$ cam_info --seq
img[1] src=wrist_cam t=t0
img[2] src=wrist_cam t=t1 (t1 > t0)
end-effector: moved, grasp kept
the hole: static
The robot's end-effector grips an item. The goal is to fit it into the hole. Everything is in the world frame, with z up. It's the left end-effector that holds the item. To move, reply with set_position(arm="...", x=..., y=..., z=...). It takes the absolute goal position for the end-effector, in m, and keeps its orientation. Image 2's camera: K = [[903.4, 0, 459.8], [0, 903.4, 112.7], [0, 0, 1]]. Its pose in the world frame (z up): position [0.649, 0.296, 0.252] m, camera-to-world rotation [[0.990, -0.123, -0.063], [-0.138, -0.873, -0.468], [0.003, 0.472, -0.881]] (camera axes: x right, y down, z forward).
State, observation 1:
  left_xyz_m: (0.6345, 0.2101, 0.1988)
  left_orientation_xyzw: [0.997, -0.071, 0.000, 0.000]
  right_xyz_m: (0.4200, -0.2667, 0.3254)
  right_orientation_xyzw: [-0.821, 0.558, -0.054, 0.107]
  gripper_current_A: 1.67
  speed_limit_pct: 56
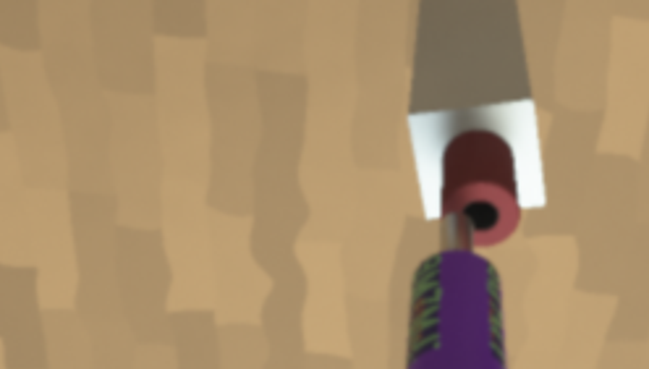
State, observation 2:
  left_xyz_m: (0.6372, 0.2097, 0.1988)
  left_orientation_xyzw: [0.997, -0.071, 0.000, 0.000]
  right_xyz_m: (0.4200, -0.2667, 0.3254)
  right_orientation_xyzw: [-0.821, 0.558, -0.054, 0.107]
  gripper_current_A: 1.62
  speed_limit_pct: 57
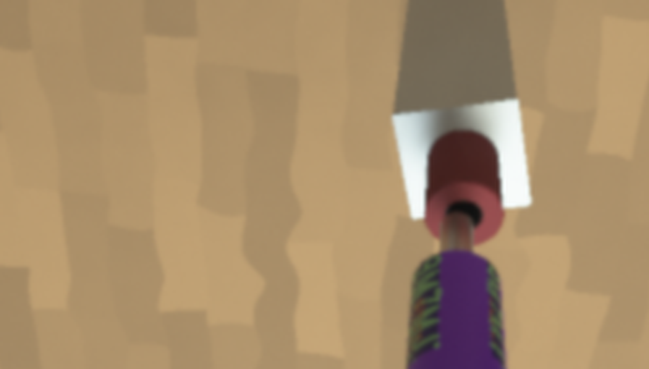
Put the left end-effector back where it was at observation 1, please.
set_position(arm="left", x=0.6345, y=0.2101, z=0.1988)

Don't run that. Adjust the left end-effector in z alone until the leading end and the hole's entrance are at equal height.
set_position(arm="left", x=0.6372, y=0.2097, z=0.1957)

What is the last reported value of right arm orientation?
[-0.821, 0.558, -0.054, 0.107]
